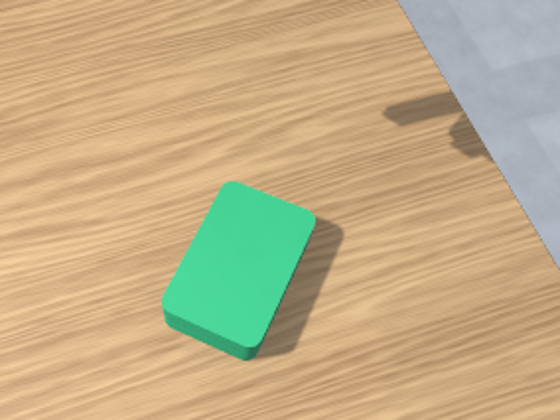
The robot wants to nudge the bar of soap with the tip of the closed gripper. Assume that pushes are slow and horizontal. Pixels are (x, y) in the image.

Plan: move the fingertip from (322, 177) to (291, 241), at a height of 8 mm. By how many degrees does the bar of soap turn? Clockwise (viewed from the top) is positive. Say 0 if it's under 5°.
9
